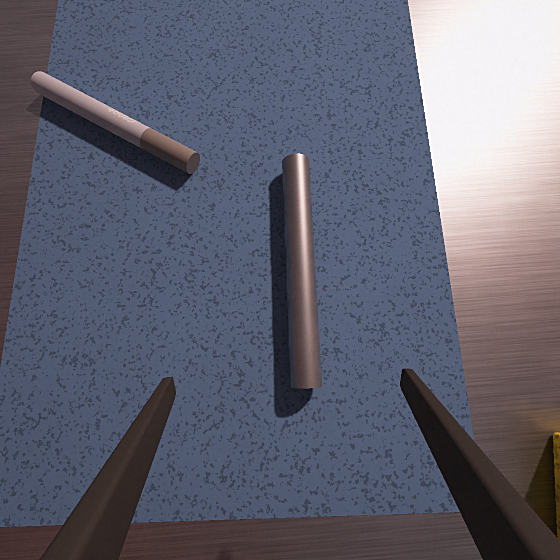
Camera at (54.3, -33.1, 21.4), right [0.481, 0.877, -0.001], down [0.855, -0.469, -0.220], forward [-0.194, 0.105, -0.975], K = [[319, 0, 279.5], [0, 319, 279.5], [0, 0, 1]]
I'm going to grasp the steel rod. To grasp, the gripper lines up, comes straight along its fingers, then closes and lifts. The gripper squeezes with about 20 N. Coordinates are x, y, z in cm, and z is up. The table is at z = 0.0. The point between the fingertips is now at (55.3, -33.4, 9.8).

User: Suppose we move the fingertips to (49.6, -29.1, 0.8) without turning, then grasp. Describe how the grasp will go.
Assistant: It's held firmly, and lifts cleanly.

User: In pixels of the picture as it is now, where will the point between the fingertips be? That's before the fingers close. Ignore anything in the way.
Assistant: (299, 260)

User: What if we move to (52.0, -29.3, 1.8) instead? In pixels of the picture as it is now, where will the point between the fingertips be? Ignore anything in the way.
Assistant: (316, 288)

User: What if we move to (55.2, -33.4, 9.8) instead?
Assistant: (287, 379)

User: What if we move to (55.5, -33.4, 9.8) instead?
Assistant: (289, 386)

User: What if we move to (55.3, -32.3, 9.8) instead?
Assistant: (313, 367)
